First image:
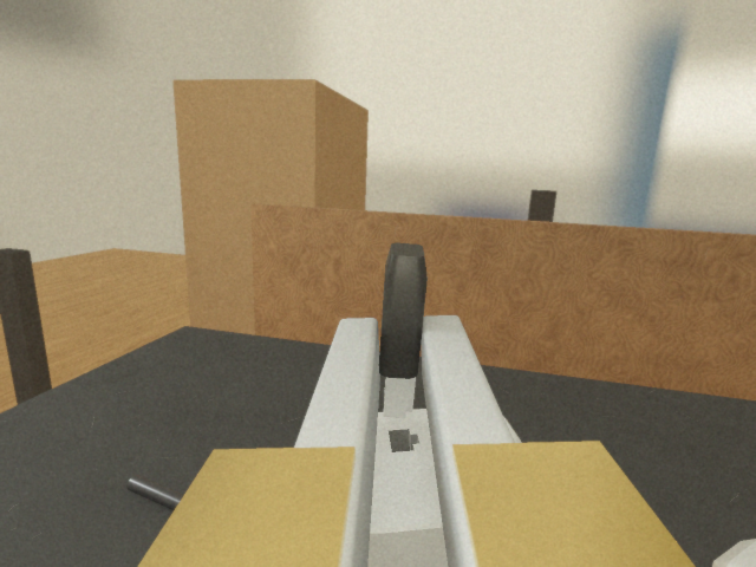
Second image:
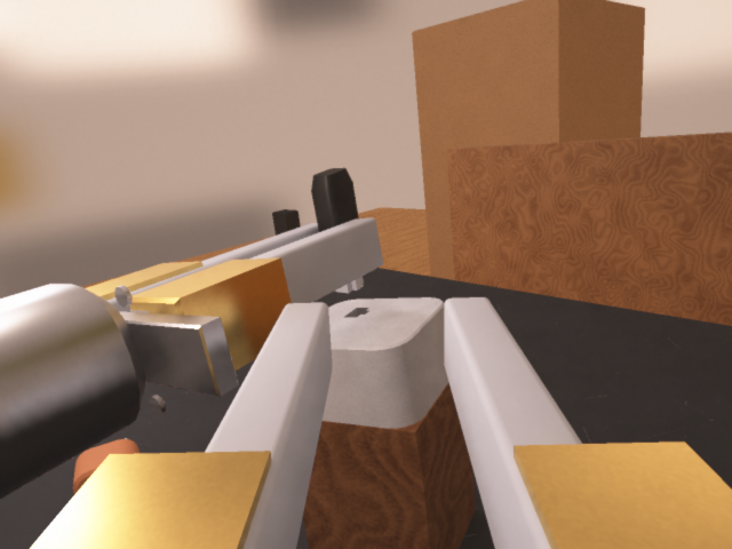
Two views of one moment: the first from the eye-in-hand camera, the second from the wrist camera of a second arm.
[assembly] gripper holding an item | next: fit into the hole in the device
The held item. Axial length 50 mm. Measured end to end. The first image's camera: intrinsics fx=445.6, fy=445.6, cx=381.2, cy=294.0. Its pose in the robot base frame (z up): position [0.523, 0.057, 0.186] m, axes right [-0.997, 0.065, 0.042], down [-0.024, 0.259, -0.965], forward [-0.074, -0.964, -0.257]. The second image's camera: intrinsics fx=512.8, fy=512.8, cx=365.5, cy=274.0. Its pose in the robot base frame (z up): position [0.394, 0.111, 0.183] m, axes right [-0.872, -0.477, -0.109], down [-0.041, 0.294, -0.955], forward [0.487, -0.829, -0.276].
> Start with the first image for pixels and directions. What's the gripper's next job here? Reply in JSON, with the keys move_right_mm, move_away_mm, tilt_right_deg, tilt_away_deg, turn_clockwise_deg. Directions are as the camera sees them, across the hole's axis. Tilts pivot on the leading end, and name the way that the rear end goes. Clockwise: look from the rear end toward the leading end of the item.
{"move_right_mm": 1.6, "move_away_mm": -1.1, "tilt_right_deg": -6, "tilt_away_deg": 5, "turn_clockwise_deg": -6}
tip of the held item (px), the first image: [394, 406]
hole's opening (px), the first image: [400, 440]
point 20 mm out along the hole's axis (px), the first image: [398, 382]
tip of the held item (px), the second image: [349, 287]
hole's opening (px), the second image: [356, 312]
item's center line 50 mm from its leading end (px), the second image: [329, 172]
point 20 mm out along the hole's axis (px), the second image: [347, 268]
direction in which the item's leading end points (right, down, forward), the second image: [0.15, 0.92, 0.36]
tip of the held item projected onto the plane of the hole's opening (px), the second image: [354, 311]
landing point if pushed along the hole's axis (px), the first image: [395, 438]

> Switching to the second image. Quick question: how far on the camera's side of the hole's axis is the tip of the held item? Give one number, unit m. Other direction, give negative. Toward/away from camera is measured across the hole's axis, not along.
-0.0018
